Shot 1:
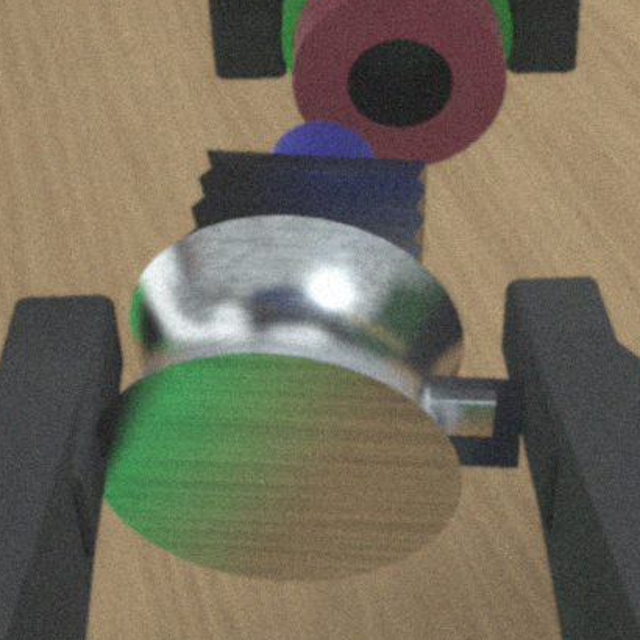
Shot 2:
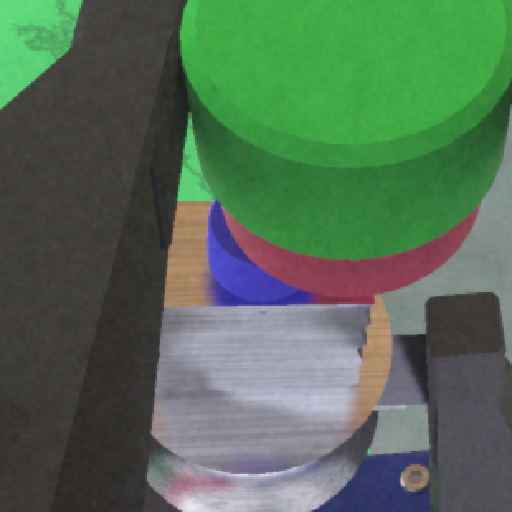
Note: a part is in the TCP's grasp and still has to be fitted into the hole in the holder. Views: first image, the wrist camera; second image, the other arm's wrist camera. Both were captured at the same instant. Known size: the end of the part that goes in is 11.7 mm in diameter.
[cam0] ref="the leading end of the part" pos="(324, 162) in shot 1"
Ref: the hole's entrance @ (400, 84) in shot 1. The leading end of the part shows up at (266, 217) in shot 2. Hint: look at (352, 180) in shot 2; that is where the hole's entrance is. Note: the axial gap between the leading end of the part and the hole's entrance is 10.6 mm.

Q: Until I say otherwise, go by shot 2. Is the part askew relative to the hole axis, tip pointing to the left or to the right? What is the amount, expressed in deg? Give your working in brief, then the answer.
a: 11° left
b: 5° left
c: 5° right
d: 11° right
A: Tip at (266, 217)
30 mm back along its center line: (257, 352)
If it were straight, that would be at (278, 352)
The difference has a component of 21.2 px to the left
At about 8.56 px/mm, that's 21.2 / 8.56 = 2.5 mm
Its rear end leans asin(2.5 / 30) = 5° that way, so its tip points to the right
=> c
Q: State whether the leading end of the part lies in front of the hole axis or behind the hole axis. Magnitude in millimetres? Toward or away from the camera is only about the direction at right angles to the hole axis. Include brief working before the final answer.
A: Shot 2: tip at (266, 217), hole at (352, 180)
Shot 1: tip at (324, 162), hole at (400, 84)
Let g be the gap along the axis, d the offset away from shot 2's camera, and s the offset to the right in shot 2
s ≈ -8.6 mm
In shot 2 it looks 3.6 mm out along the axis: 0.55 g - 0.83 d - 0.05 s = 3.6
In shot 1 it looks 8.0 mm out along the axis: 0.57 g + 0.82 d + 0.08 s = 8.0
Solving: g = 10.6 mm, d = 3.2 mm
=> Behind, 3.2 mm
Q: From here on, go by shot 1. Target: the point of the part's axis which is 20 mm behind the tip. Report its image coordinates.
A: (305, 287)
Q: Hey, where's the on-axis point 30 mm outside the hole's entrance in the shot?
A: (410, 260)
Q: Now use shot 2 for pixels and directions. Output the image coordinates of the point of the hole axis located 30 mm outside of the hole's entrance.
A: (353, 329)
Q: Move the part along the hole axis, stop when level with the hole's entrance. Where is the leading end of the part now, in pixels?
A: (260, 158)
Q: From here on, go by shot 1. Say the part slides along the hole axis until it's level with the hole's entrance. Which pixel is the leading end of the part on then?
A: (325, 105)
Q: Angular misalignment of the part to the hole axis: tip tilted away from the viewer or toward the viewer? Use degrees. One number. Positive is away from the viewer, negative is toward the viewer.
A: 0
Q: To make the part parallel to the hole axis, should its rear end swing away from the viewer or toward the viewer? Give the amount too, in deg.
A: 0°
